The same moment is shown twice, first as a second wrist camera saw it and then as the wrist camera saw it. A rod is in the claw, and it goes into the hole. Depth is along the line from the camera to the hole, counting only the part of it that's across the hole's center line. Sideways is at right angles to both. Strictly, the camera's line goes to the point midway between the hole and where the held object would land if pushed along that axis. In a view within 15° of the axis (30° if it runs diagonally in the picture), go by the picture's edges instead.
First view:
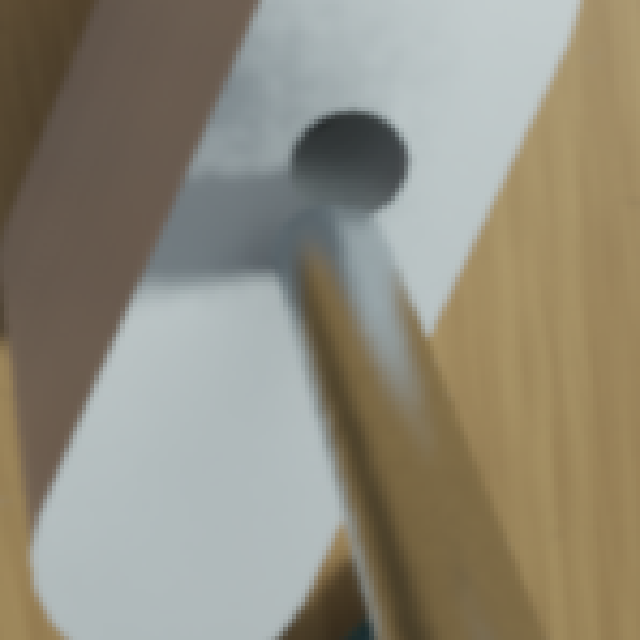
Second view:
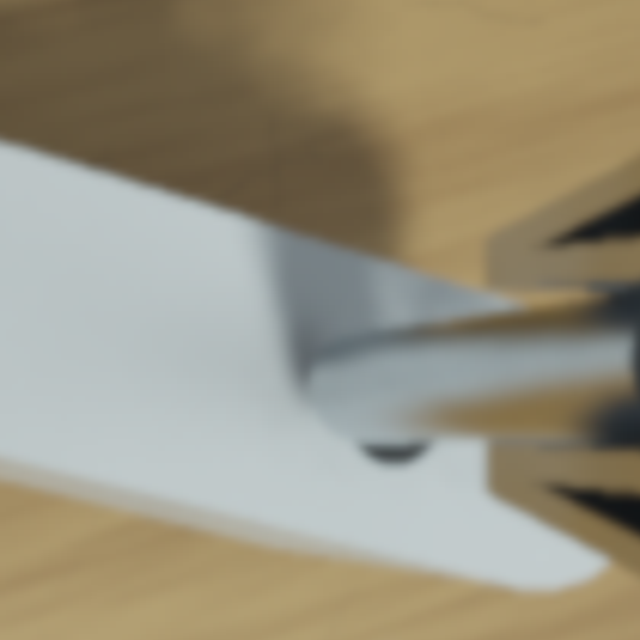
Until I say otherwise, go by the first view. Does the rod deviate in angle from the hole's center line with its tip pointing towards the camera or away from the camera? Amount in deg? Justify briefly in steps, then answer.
If it were straight, the rod would be seen about 32° from end-on
It's seen about 39° from end-on
Its rear end leans 39 - 32 = 7° away from the camera, so its tip points towards the camera
=> Towards, 7°

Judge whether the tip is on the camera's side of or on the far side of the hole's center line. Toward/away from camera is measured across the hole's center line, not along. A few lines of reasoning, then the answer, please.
The first view: tip at (330, 252), hole at (349, 165)
The second view: tip at (361, 388), hole at (395, 410)
Let g be the gap along the axis, d the offset away from the first view's camera, and s the offset to the right in the first view
s ≈ -4.3 mm
In the first view it looks 4.5 mm out along the axis: 0.5 g + 0.86 d + 0.03 s = 4.5
In the second view it looks -2.5 mm out along the axis: 0.48 g - 0.7 d + 0.53 s = -2.5
Solving: g = 4.0 mm, d = 3.1 mm
=> Far side

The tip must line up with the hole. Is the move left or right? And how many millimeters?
Right, 4.3 mm

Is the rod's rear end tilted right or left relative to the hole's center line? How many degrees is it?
Left, 6°
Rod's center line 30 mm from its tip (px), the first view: (453, 619)
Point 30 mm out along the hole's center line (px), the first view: (508, 421)
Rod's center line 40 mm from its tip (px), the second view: (597, 369)
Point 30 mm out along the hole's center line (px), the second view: (624, 416)
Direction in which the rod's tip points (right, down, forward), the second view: [-0.22, 0.04, 0.97]
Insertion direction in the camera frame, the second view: [-0.37, 0.01, 0.93]
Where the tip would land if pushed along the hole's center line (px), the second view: (337, 388)
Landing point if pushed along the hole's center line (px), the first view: (316, 225)
